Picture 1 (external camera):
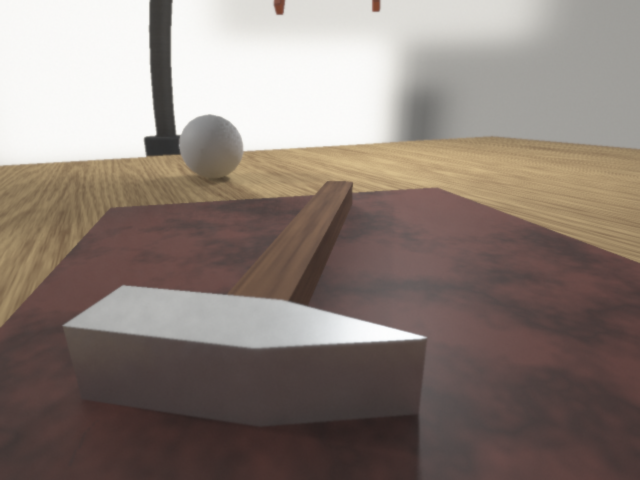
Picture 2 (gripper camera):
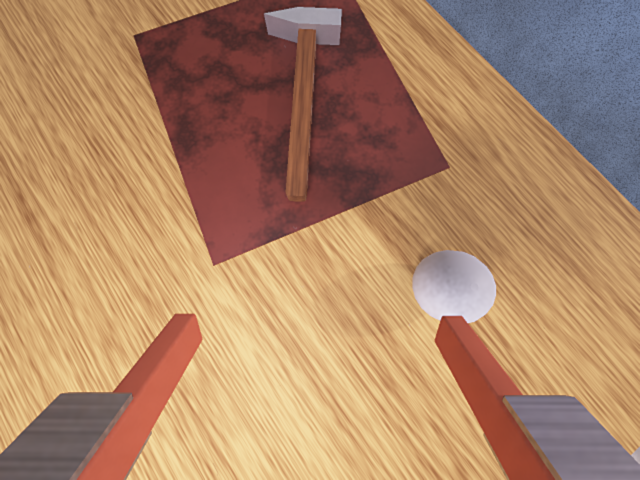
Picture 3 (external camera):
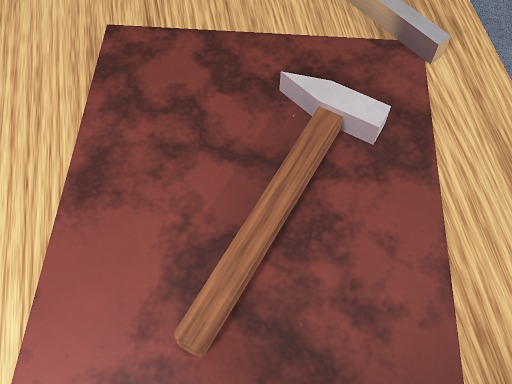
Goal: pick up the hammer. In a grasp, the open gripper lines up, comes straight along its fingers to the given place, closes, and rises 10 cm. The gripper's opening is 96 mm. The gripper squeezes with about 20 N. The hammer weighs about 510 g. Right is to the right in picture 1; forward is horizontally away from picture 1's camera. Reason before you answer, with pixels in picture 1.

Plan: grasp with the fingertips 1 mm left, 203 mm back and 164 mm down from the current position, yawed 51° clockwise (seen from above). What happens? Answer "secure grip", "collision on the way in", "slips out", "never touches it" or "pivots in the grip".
Open fingertips: [296, 194] and [368, 225]
Their height above the table: 17 mm
Way in: clear.
The fingers overlap it by 8 mm from their tips.
They meet a corner or a slope.
That's too steep for friction to hold.
Answer: slips out
